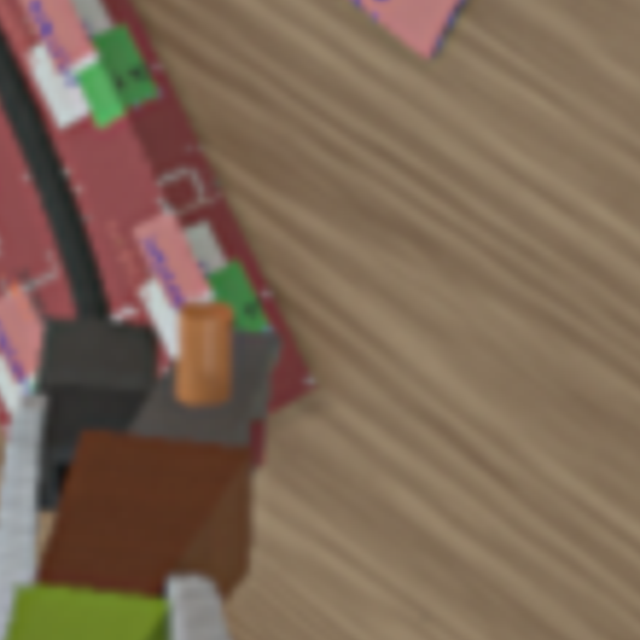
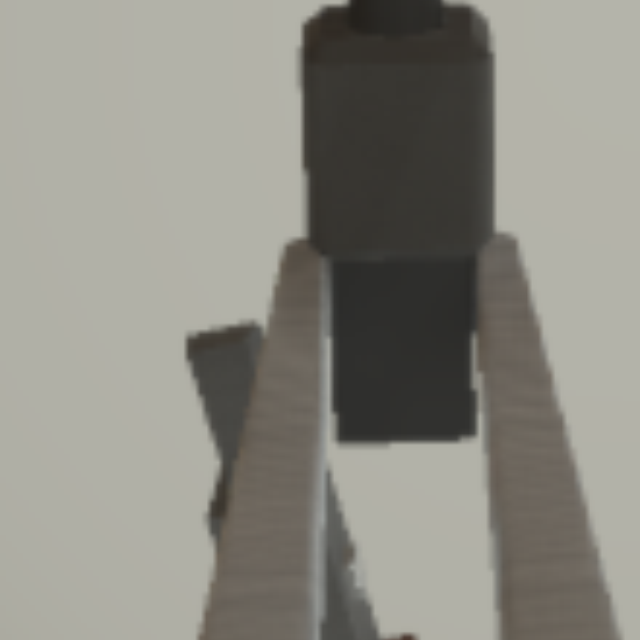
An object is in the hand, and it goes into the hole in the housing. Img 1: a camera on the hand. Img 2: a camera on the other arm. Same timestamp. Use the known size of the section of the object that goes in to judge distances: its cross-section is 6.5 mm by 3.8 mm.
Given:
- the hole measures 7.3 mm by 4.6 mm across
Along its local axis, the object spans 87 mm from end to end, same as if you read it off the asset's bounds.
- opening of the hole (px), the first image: (88, 483)
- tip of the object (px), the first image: (251, 347)
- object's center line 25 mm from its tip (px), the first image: (195, 448)
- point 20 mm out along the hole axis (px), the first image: (79, 578)
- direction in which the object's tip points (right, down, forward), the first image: [0.18, -0.38, 0.91]
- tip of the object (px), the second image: (219, 337)
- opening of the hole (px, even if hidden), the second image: (404, 420)
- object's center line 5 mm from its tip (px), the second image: (235, 389)
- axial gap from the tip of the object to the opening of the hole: 0.9 mm
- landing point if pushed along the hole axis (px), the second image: (218, 328)
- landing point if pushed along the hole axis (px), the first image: (251, 343)
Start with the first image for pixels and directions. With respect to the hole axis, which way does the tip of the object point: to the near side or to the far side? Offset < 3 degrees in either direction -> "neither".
neither
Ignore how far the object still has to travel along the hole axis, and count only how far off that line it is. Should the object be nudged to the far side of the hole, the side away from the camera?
Yes
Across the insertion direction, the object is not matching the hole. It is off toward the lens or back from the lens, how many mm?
Toward the lens, 16.1 mm.
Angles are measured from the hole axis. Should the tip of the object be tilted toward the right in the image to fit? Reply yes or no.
no
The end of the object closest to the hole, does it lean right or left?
It leans right.
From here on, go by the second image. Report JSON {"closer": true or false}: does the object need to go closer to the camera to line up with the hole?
{"closer": true}
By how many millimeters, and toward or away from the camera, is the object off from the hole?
17.9 mm away from the camera.
